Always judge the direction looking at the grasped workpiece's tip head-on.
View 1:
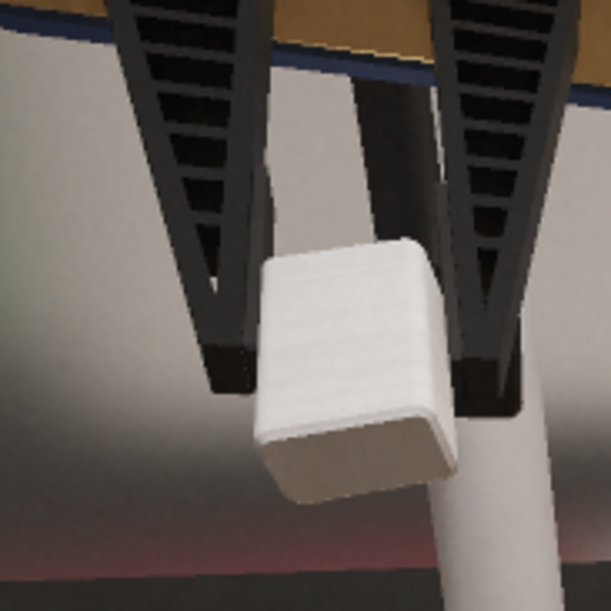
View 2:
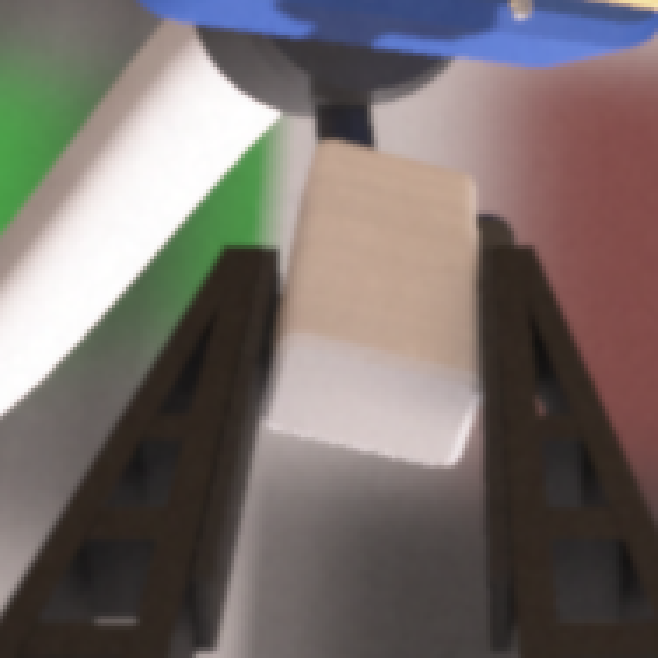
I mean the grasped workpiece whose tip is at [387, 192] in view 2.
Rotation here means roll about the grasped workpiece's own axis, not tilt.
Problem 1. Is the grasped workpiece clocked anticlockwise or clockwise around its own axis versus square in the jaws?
anticlockwise
